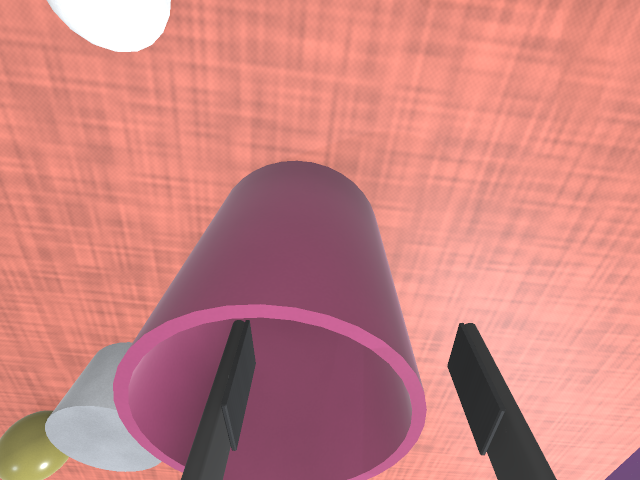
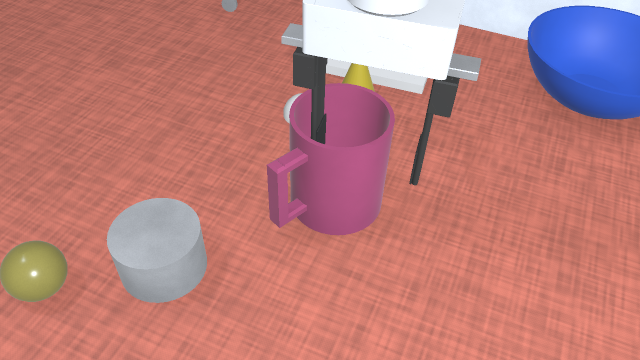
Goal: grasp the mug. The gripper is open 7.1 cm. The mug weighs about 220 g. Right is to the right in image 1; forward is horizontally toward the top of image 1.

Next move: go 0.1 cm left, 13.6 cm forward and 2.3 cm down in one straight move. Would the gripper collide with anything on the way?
Yes.
